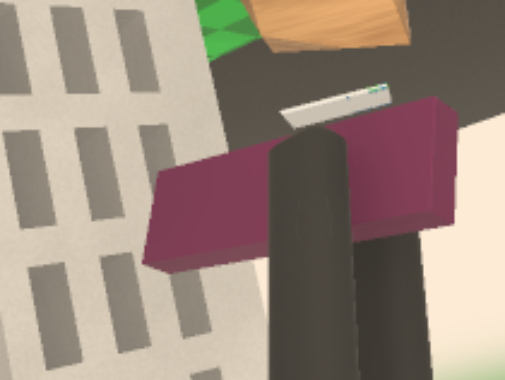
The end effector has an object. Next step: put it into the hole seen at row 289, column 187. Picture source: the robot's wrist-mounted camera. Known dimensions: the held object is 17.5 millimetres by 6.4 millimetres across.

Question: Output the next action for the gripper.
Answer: Swing the object's back end 7.5° up in the image and 8.6° towards the camera, pivoting on its tip. Turn it 22.7° counterclockwise, as seen from its back end. Move the object 13 mm down in the image and 8 mm away from the camera. Then slide it straight in.
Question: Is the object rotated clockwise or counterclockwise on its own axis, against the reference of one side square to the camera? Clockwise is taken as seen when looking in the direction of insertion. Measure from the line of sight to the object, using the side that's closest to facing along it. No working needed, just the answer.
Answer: clockwise
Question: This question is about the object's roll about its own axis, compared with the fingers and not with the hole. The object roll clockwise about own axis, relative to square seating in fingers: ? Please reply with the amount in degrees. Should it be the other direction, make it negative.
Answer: 0.3
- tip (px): [162, 222]
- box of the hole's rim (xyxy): [163, 242, 212, 339]
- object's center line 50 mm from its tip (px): [386, 172]
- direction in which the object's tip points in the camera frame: [-0.78, 0.19, 0.59]
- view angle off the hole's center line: 32.8°
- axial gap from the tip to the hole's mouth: 13 mm
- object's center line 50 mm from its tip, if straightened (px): [340, 140]
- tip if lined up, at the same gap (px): [223, 277]
